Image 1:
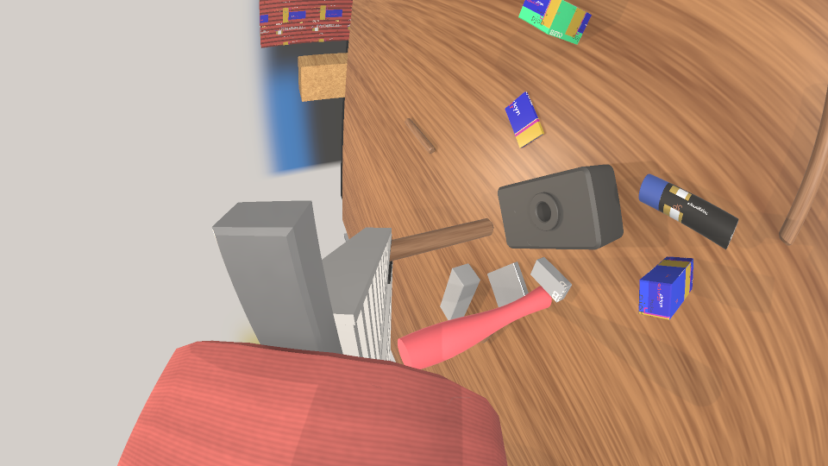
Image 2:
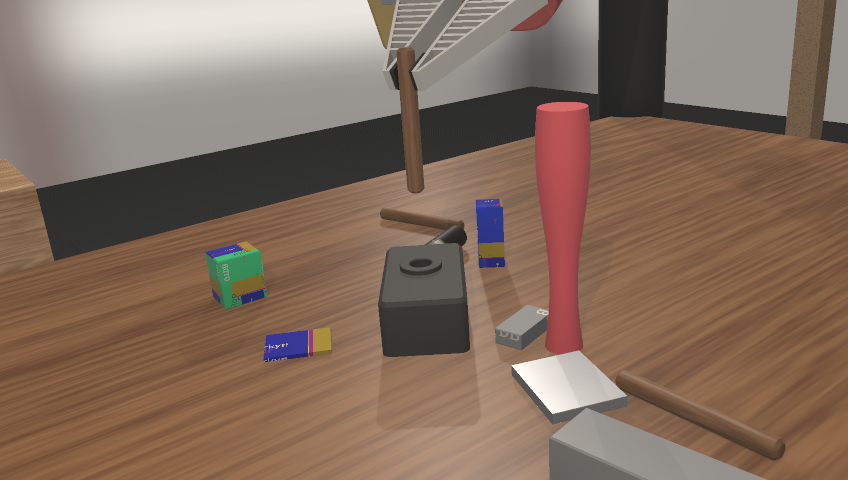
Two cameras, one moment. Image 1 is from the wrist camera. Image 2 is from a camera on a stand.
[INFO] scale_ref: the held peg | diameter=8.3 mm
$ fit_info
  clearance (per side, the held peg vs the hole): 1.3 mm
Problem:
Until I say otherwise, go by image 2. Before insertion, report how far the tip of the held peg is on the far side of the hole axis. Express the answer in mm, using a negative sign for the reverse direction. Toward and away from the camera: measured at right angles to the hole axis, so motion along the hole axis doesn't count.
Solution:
-1
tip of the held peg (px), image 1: (490, 226)
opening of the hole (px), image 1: (542, 212)
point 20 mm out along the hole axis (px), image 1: (517, 218)
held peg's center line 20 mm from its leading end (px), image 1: (454, 235)
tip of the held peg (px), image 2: (416, 191)
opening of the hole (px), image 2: (420, 262)
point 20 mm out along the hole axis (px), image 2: (417, 225)
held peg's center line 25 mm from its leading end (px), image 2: (412, 141)
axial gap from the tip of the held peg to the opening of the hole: 38 mm
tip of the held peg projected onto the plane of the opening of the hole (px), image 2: (421, 263)
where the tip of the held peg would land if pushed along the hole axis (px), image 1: (542, 213)

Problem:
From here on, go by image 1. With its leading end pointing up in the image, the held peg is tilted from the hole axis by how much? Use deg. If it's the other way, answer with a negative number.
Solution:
0
